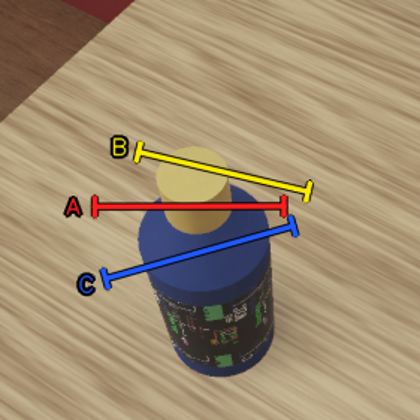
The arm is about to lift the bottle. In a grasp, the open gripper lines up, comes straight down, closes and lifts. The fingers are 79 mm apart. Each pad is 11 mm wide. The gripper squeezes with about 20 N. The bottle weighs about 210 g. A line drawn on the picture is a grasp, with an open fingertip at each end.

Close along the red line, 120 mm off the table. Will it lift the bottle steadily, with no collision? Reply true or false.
true
